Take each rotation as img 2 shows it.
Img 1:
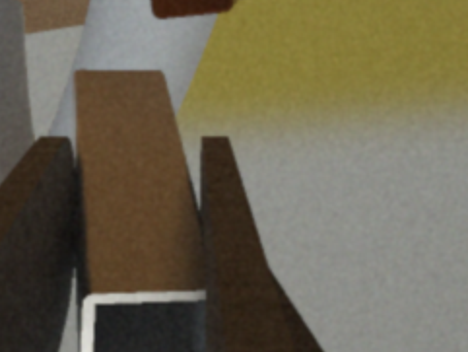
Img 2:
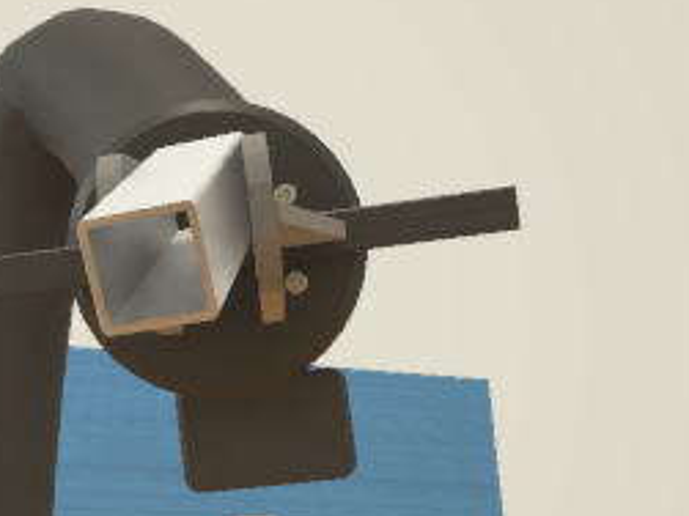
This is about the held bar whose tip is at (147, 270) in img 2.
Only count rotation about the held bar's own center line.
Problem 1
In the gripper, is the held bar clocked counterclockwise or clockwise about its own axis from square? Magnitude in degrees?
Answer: 4° counterclockwise
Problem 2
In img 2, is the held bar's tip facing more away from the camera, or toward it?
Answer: toward
